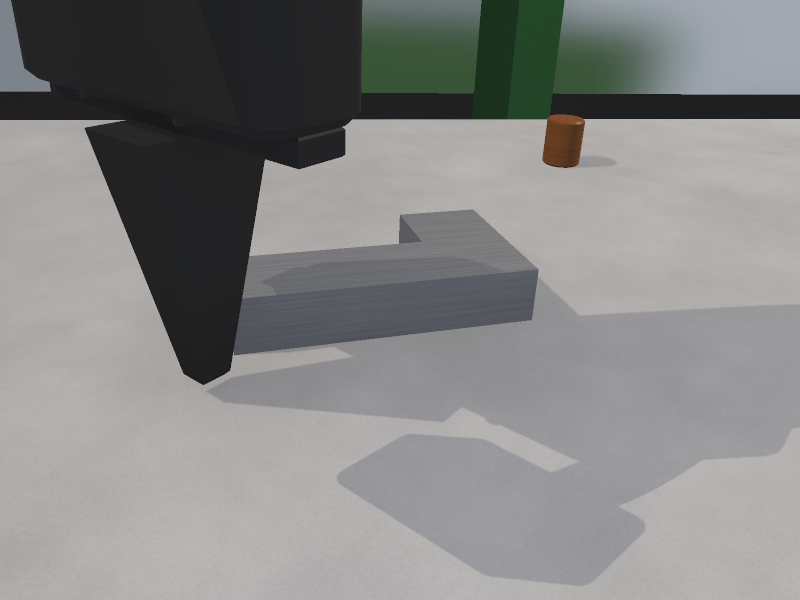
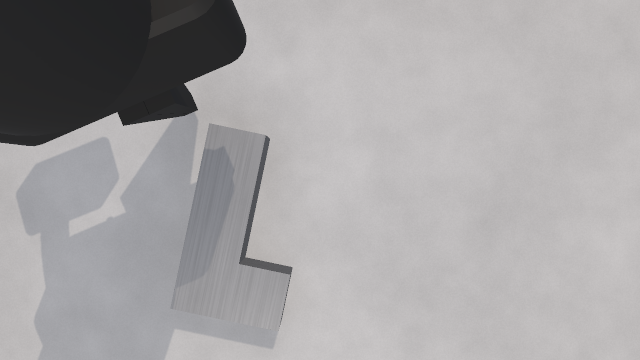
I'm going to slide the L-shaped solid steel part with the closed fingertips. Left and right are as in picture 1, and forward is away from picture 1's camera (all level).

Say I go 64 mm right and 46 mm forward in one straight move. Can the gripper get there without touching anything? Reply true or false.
false
